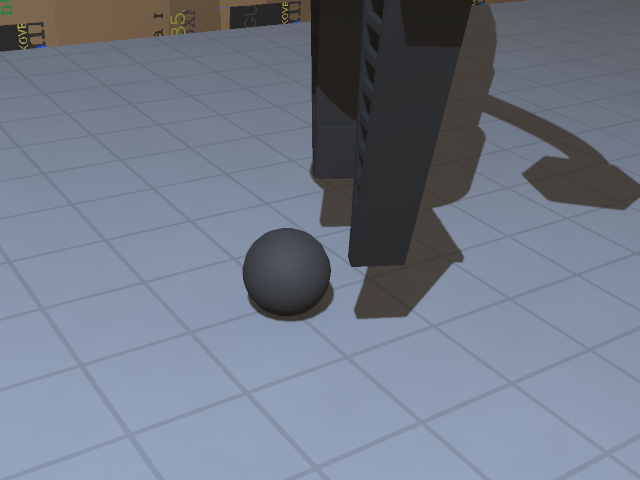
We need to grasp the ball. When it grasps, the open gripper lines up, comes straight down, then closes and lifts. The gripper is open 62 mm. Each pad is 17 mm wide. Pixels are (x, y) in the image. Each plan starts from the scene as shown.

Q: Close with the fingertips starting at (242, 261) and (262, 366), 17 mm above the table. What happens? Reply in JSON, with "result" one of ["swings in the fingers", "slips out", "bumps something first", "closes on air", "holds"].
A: {"result": "bumps something first"}

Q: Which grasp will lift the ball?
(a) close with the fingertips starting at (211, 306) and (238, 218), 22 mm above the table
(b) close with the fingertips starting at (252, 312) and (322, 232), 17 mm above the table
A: (b)

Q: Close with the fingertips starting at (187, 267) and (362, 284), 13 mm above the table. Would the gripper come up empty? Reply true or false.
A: false

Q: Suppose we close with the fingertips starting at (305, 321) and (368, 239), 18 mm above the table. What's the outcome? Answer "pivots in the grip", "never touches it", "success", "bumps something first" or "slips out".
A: slips out

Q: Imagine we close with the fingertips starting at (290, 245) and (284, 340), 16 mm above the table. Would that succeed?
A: Yes

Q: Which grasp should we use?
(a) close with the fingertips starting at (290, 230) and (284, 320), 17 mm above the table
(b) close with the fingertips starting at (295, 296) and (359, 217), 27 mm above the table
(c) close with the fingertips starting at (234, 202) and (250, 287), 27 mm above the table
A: (a)
